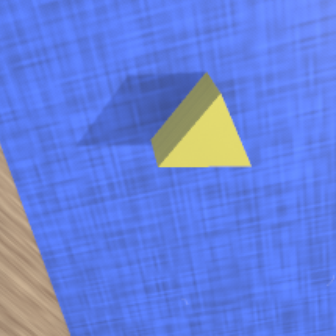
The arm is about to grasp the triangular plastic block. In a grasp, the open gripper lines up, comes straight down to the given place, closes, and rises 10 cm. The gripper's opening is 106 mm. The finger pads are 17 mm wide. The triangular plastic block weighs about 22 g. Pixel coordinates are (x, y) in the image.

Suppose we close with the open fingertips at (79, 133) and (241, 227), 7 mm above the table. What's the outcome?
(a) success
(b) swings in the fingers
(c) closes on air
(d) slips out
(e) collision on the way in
c
